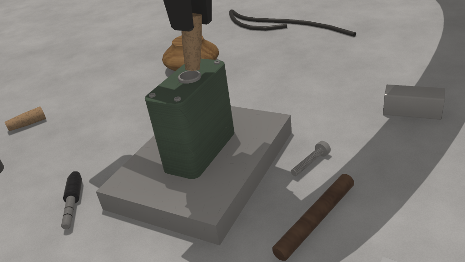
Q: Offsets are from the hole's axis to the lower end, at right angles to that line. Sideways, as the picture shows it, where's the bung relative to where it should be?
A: Too far right
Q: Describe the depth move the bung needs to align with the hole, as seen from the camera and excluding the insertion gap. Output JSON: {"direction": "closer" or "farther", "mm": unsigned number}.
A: {"direction": "farther", "mm": 3.4}
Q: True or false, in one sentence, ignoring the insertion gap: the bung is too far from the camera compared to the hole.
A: False, it is not too far from the camera.
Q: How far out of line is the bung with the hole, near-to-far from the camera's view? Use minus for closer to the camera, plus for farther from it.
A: -3.4 mm
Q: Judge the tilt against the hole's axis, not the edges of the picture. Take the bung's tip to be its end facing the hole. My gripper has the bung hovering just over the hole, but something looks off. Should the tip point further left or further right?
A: Further right.
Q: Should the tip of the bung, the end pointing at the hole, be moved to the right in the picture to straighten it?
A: Yes
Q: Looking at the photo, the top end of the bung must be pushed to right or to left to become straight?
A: left
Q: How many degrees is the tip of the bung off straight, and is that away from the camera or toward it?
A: 9°, toward the camera
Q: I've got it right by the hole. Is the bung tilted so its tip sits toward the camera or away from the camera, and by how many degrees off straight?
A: Tip toward the camera, 9°
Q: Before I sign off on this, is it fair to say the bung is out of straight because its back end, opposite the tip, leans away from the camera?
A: Yes
